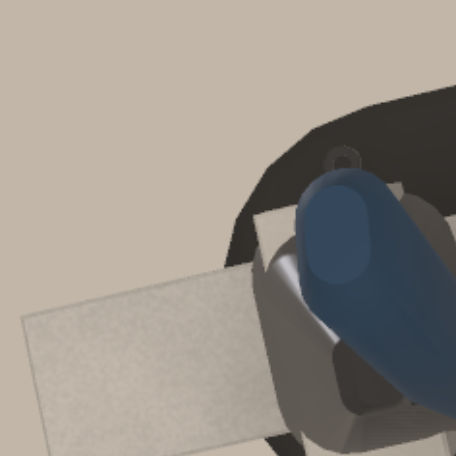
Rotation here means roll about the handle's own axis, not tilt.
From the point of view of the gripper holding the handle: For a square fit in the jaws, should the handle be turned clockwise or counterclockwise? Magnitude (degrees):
6.1 deg clockwise
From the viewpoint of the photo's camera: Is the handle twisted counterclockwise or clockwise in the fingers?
clockwise
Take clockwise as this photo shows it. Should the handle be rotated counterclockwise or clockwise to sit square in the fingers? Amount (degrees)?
6.1 deg counterclockwise
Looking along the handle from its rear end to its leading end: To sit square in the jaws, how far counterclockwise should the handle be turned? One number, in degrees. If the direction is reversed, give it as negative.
-6.1
